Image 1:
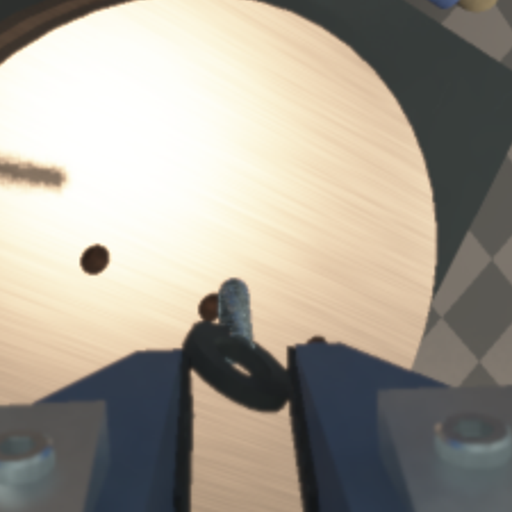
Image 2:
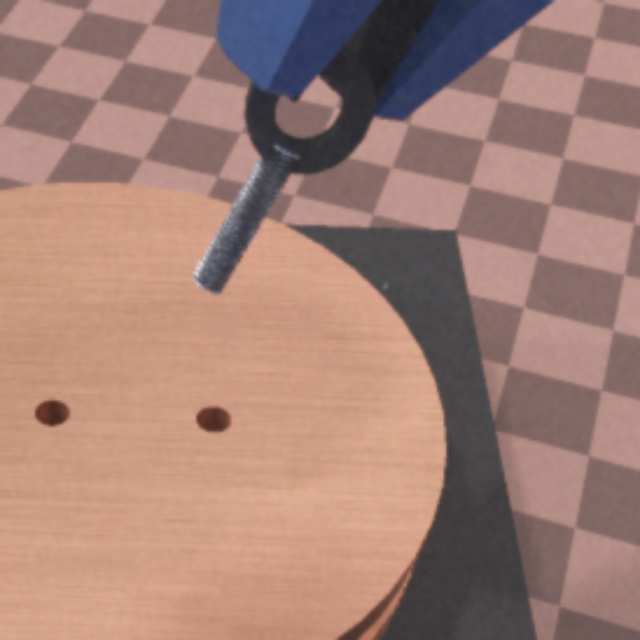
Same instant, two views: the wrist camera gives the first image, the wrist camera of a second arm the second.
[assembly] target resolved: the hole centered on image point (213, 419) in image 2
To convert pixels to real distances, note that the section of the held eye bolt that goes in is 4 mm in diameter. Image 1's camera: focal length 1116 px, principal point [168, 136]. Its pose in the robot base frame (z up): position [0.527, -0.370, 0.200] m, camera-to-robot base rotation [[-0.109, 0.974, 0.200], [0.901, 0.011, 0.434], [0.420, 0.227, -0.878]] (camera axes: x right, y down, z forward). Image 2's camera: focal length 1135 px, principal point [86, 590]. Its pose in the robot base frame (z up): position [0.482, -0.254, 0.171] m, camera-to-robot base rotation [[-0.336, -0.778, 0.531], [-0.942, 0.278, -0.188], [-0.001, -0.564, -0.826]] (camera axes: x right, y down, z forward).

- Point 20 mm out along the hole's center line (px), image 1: [149, 308]
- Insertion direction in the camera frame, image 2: [0.00, 0.56, 0.83]
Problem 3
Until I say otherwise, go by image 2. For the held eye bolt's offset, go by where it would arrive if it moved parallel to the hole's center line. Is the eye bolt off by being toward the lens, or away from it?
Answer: Toward the lens, 8.2 mm.
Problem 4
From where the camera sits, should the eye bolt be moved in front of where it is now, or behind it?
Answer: behind
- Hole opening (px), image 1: [95, 259]
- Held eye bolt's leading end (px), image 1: [233, 291]
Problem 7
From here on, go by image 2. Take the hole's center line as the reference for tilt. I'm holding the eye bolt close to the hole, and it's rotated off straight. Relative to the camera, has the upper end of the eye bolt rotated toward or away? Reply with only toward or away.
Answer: away
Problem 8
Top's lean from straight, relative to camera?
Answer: 16° away from the camera.
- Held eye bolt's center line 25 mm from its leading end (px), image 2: [326, 76]
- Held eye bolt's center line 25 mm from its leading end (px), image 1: [238, 380]
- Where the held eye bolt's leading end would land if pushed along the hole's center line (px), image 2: [187, 461]
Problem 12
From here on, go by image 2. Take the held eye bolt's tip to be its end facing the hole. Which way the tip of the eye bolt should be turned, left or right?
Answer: It should be turned to the right.
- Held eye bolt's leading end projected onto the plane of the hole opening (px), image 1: [138, 221]
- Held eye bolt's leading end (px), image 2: [206, 284]
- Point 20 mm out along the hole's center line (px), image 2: [228, 309]
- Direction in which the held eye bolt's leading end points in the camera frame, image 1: [0.04, -0.24, 0.97]
